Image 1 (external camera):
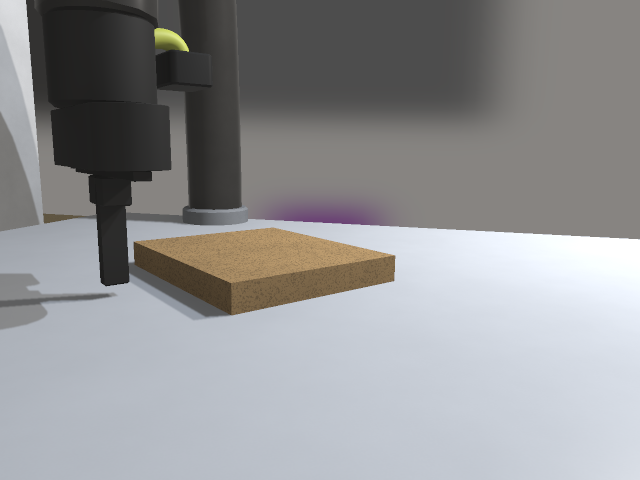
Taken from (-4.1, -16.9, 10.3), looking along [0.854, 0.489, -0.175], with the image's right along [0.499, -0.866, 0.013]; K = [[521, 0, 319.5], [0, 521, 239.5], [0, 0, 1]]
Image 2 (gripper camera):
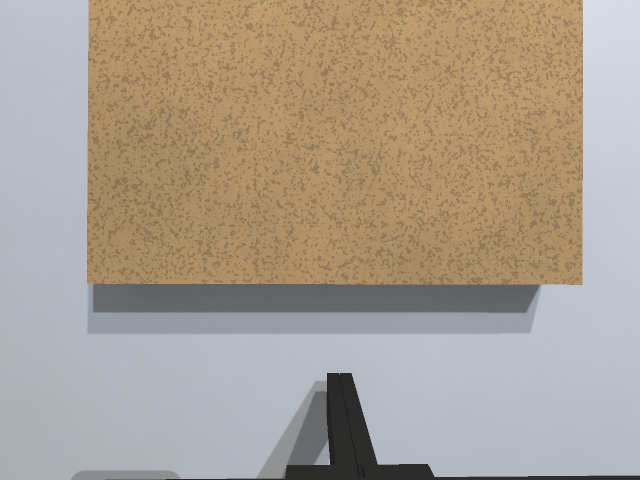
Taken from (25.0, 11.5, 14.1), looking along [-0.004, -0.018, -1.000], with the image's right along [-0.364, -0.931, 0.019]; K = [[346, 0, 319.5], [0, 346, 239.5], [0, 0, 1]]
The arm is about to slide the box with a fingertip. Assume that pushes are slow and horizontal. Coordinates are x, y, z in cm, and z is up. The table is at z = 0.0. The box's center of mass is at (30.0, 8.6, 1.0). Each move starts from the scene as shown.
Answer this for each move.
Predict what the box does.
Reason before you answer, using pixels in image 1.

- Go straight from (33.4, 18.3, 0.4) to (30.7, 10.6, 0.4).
Center of mass: (257, 260)
Path: (198, 248) to (243, 263)
Looking along the push, its line passes 0.1 cm right of the center of mass.
That leaves almost no lever to turn it.
Answer: It slides along with almost no turn.

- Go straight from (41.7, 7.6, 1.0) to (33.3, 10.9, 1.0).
Center of mass: (257, 260)
Path: (334, 240) to (258, 250)
Looking along the push, its line passes 3.4 cm right of the center of mass.
Pushing on the right turns it counterclockwise.
Answer: It slides, and turns counterclockwise by about 15° (seen from above).

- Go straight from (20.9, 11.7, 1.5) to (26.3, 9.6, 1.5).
Center of mass: (257, 260)
Path: (144, 272) to (218, 261)
Looking along the push, its line passes 0.4 cm right of the center of mass.
That leaves almost no lever to turn it.
Answer: It slides along with almost no turn.

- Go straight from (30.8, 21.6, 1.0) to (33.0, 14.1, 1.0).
Center of mass: (257, 260)
Path: (153, 243) to (228, 248)
Looking along the push, its line passes 4.4 cm left of the center of mass.
Pushing on the left turns it clockwise.
Answer: It slides, and turns clockwise by about 10° (seen from above).

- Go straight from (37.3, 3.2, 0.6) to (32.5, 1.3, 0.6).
Center of mass: (257, 260)
Path: (354, 258) to (349, 270)
Looking along the push, its line passes 7.7 cm left of the center of mass.
Pushing on the left turns it clockwise.
Answer: It slides, and turns clockwise by about 15° (seen from above).
